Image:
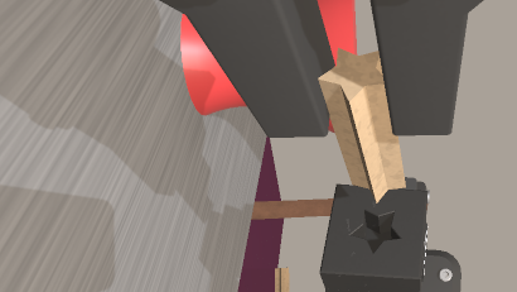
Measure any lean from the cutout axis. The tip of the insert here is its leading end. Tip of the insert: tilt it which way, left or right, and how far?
4° to the left
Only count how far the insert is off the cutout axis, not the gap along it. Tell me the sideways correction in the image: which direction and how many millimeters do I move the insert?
Left, 1.8 mm
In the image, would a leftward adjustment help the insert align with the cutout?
Yes
